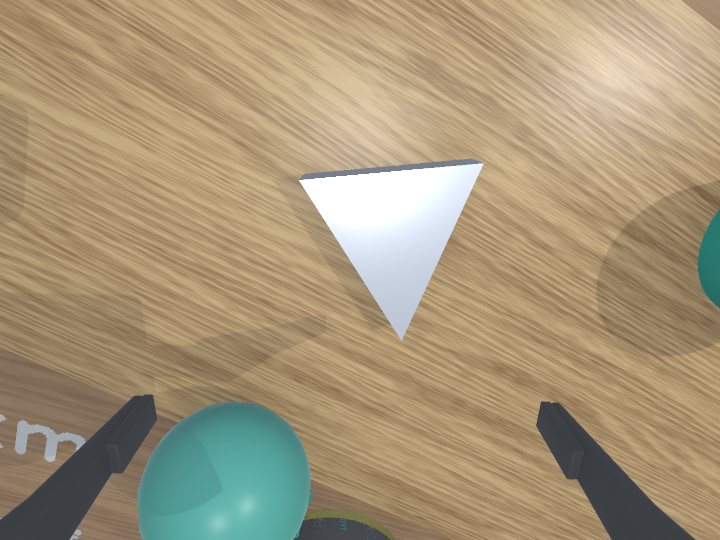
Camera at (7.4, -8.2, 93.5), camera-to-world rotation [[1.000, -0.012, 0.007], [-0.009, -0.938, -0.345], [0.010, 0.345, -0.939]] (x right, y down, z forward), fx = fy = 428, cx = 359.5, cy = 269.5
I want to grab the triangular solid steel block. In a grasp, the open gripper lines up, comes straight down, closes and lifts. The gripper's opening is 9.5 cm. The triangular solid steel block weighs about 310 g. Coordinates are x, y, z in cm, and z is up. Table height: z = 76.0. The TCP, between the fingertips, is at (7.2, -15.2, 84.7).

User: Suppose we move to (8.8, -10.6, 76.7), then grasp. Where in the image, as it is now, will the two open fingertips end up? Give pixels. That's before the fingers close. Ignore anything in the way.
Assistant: (268, 173) and (513, 180)

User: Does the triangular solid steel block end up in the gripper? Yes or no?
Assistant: Yes

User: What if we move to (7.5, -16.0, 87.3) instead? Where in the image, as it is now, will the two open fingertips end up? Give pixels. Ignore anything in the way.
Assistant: (120, 525) and (598, 530)

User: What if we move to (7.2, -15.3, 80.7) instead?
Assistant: (208, 332) and (490, 337)
